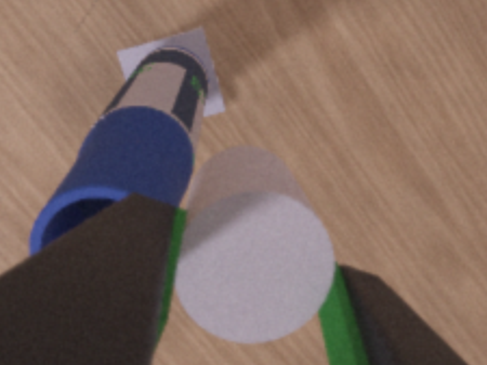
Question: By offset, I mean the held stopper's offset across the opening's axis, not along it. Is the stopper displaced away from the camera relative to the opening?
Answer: No
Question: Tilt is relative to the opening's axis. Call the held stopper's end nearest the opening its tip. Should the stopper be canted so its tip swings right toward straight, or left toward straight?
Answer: Right
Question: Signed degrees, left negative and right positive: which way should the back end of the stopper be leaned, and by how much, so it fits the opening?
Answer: -2°
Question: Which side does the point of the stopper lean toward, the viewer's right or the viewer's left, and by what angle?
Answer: The viewer's left, 2°
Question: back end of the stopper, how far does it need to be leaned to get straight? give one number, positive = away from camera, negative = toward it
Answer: +4°
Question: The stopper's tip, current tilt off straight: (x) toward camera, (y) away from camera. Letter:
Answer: y
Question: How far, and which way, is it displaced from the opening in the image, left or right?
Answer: 24.2 mm right
